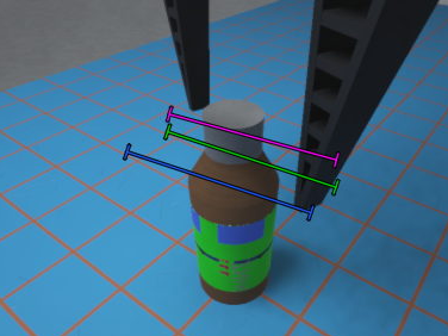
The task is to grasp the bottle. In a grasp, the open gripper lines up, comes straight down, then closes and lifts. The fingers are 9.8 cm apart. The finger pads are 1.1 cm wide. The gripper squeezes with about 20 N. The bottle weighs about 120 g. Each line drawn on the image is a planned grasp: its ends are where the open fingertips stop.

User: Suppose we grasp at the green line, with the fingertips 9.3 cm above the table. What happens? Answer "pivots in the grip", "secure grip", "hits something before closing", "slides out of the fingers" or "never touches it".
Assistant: secure grip
